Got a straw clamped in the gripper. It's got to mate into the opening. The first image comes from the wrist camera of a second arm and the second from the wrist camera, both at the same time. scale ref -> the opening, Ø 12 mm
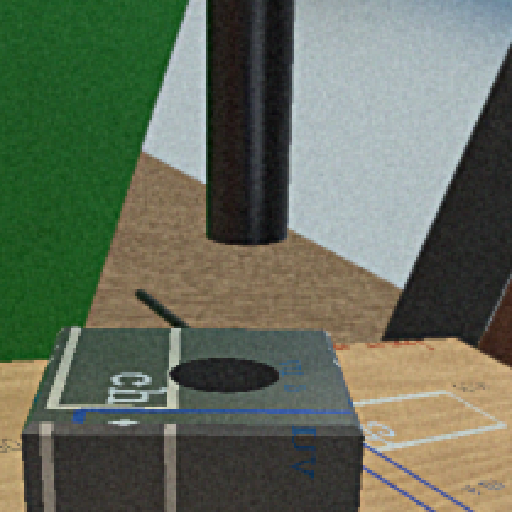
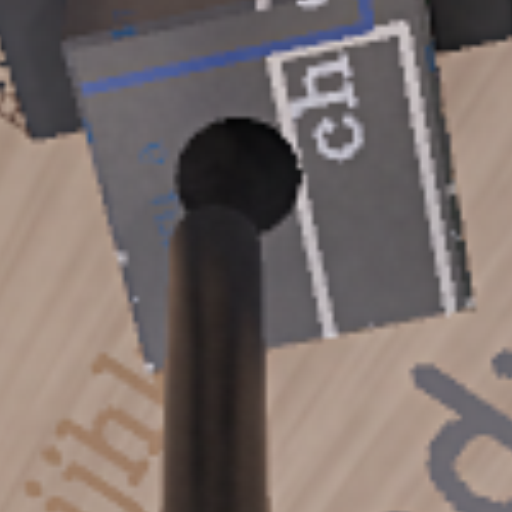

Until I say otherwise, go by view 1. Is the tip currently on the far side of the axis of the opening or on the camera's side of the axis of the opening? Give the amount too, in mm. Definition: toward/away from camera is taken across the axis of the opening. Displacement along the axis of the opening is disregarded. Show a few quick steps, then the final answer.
View 1: tip at x=247, y=235, opening at x=224, y=374
View 2: tip at x=215, y=250, opening at x=238, y=179
Let g be the gap along the axis, d the offset away from view 1's camera, and s the offset to the right in view 1
s ≈ 2.0 mm
In view 1 it looks 14.2 mm out along the axis: 0.95 g + 0.31 d = 14.2
In view 2 it looks 6.1 mm out along the axis: 0.41 g + 0.9 d + 0.16 s = 6.1
Solving: g = 15.1 mm, d = -0.5 mm
=> Camera's side, 0.5 mm
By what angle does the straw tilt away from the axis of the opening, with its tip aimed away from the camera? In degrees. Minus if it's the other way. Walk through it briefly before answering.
Tip at x=247, y=235
10 mm back along its center line: x=248, y=134
If it were straight, that would be at x=249, y=133
The difference has a component of 0.4 px towards the camera
At about 1.38 px/mm, that's 0.4 / 1.38 = 0.3 mm
Its rear end leans asin(0.3 / 10) = 2° that way, so its tip points away from the camera
=> 2
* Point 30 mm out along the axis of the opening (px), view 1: x=230, y=80
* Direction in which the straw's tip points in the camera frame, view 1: [0.01, 0.89, 0.46]
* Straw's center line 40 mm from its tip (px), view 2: x=215, y=467
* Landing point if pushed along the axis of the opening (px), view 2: x=216, y=179
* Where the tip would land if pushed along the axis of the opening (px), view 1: x=243, y=376
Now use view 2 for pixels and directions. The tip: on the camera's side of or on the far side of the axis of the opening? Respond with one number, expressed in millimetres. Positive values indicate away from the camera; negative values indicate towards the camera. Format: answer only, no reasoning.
0.0
